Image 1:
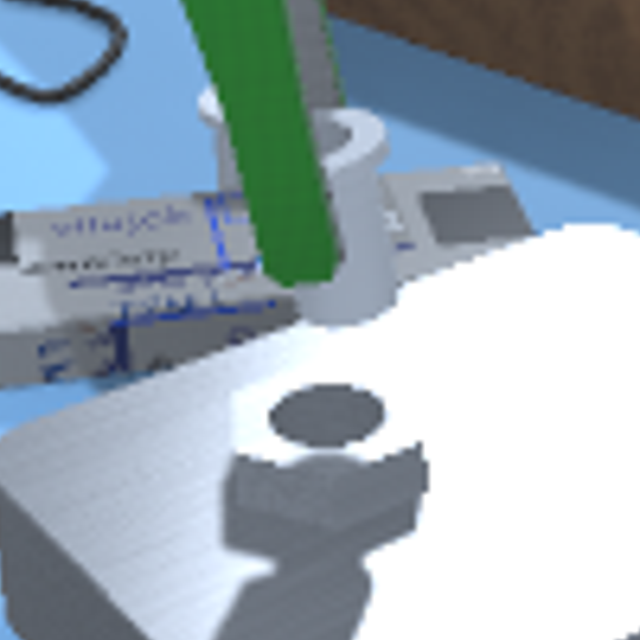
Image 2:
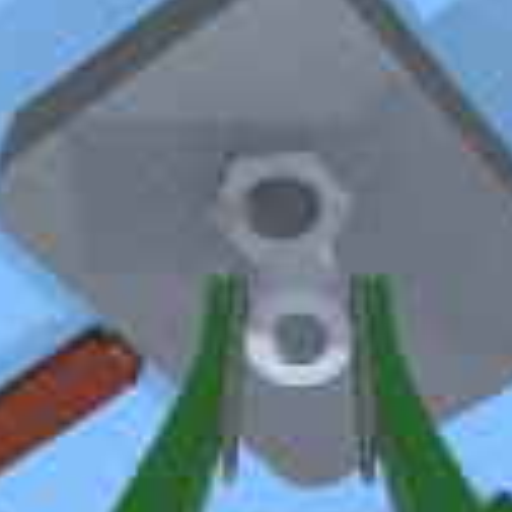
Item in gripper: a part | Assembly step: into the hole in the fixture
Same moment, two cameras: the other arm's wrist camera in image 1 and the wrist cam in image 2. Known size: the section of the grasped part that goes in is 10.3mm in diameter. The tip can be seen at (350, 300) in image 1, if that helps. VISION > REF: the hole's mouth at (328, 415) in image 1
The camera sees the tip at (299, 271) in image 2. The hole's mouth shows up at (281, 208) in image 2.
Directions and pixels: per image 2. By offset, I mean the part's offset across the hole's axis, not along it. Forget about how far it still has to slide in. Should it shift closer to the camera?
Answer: Yes
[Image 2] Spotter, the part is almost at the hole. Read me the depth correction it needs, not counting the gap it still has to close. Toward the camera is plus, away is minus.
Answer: +2.4 mm
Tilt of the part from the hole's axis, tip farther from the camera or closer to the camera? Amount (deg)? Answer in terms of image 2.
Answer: Farther, 9°
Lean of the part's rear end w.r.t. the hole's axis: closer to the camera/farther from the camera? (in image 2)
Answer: Closer
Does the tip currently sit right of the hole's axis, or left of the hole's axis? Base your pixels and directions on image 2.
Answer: Right
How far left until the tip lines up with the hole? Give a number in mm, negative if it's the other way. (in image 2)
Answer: 2.5
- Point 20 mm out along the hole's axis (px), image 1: (319, 241)
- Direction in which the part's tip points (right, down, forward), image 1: [0.13, 0.84, 0.52]
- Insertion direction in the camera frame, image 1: [-0.03, 0.86, 0.51]
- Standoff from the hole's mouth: 11.9 mm
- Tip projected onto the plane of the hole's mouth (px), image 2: (298, 221)
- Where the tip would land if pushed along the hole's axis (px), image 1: (354, 401)
